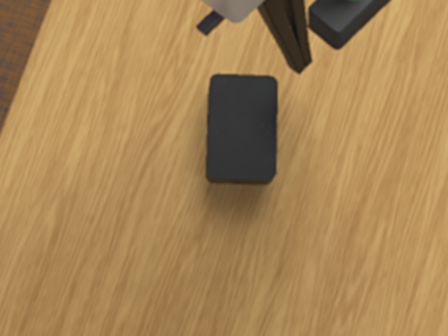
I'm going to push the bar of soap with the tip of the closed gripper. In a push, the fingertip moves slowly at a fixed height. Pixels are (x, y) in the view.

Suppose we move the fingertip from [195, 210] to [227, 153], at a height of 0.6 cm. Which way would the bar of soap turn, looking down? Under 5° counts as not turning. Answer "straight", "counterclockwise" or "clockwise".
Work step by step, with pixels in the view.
In the view, it goes mostly up.
The center of mass is at [241, 129].
The push's line passes through the center of mass.
Pushing up, through the center of mass, slides it with almost no turn.
Answer: straight
